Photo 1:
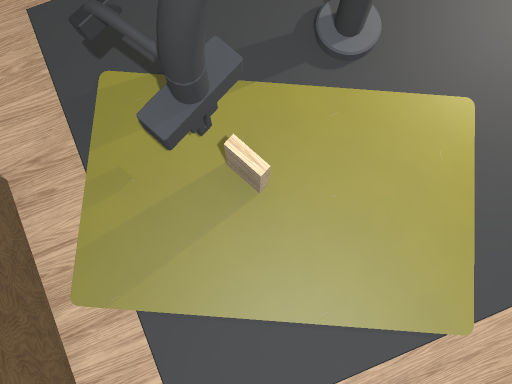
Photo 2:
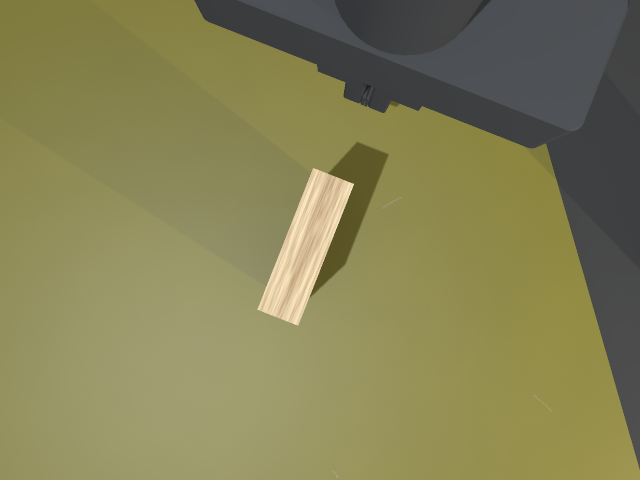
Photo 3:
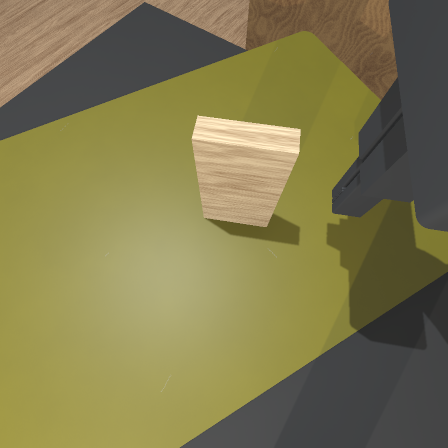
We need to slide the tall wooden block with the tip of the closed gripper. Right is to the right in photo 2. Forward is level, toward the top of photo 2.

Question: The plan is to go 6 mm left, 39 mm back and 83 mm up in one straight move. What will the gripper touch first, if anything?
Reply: Nothing
